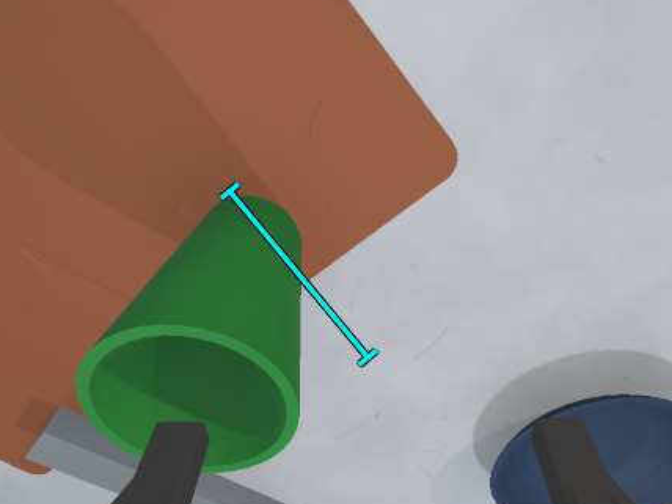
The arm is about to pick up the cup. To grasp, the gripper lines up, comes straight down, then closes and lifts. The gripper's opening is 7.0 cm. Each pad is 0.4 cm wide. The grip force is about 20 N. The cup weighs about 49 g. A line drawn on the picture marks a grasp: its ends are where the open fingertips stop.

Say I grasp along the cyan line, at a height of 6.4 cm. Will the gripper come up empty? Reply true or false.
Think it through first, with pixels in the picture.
Open fingertips: (229, 191) and (367, 357)
Way in: clear.
Between the pads: nothing. They close 0.6 cm to the side of it.
Answer: true
